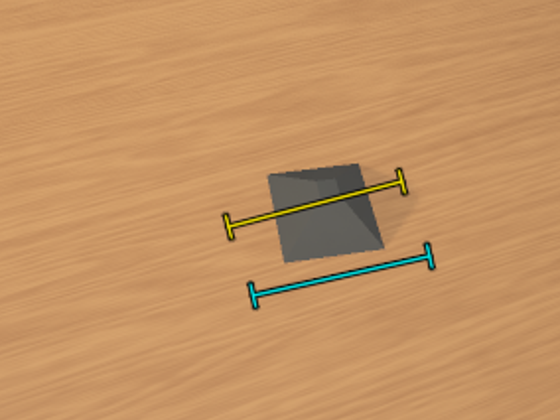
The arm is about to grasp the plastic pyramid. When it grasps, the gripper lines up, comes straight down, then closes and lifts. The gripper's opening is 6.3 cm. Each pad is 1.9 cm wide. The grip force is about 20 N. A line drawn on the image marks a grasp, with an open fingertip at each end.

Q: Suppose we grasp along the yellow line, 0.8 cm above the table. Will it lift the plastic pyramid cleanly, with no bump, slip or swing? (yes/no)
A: no
